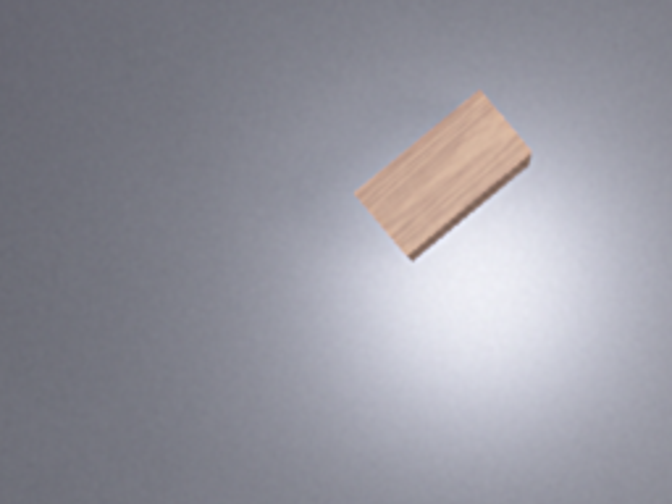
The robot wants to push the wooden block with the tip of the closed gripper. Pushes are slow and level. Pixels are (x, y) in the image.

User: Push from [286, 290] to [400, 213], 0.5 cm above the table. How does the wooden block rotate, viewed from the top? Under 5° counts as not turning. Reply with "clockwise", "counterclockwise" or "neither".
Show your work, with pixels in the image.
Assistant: In the image, it goes mostly right.
The center of mass is at [445, 178]. Projected to the push's height, it's at [446, 183].
The push's line passes through the center of mass.
Pushing right, through the center of mass, slides it with almost no turn.
Answer: neither
